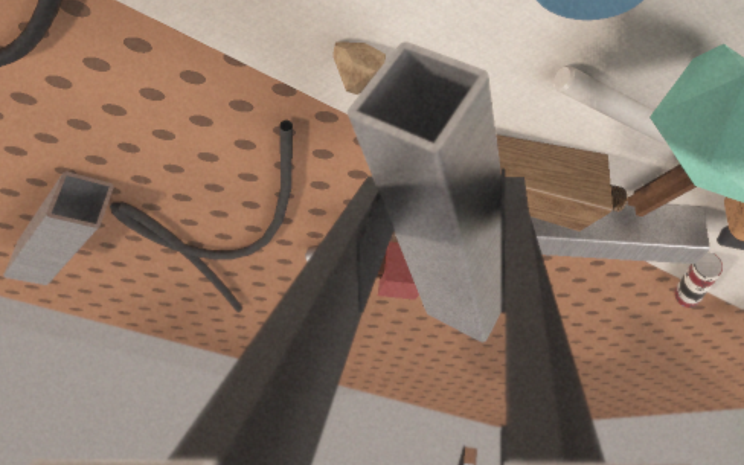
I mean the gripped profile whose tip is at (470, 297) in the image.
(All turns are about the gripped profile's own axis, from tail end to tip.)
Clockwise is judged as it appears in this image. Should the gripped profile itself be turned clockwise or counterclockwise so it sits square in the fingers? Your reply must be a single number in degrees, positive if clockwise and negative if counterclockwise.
-27
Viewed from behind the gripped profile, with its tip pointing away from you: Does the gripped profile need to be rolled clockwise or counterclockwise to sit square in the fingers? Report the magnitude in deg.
counterclockwise, 27°
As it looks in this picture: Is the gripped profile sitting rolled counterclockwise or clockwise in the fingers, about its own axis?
clockwise
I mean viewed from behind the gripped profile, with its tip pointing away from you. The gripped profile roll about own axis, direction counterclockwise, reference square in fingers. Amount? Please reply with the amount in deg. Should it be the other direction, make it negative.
-27
